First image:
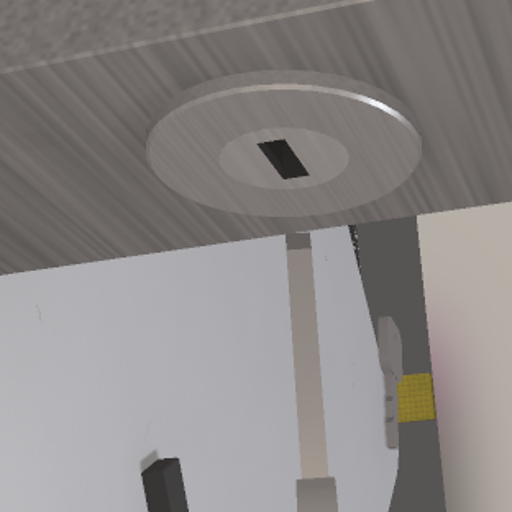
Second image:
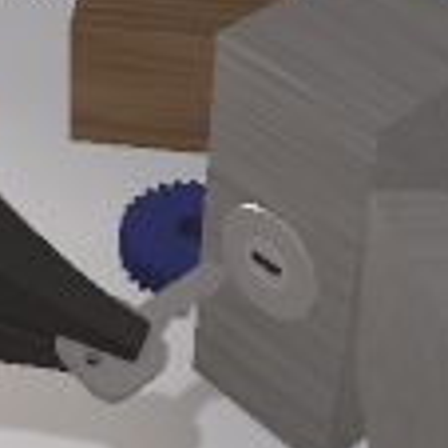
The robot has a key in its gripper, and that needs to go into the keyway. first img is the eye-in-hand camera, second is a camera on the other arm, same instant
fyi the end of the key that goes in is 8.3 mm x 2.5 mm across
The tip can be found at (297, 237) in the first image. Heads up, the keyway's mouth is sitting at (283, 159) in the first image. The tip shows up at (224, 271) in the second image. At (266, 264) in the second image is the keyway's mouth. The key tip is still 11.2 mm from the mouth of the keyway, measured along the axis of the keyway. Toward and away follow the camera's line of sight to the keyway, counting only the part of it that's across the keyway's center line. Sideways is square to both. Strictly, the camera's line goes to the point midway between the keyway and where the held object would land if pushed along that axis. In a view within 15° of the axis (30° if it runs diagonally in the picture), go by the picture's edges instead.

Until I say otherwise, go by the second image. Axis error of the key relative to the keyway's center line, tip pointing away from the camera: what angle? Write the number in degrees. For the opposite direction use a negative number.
4

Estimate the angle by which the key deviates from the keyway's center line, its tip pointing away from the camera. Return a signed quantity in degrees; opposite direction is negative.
4

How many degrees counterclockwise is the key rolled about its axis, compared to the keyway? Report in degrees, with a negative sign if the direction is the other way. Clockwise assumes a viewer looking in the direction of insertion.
-17

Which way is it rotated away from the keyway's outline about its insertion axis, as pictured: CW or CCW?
CW
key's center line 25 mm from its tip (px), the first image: (314, 477)
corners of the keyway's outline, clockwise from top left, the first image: (256, 143), (284, 138), (310, 175), (283, 179)
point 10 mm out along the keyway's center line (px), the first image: (284, 242)
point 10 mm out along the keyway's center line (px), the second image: (236, 284)
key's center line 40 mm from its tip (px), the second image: (100, 356)
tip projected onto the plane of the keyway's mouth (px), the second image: (257, 248)
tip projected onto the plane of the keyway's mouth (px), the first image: (297, 142)

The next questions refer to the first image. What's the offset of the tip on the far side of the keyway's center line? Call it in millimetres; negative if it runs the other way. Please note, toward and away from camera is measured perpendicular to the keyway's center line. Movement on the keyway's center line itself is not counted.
-3.8

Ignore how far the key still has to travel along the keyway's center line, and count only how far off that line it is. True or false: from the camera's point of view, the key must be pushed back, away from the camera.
True

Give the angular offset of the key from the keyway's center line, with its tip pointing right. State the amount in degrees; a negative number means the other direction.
-3

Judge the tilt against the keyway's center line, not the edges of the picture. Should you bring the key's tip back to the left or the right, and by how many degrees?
The right, 3°
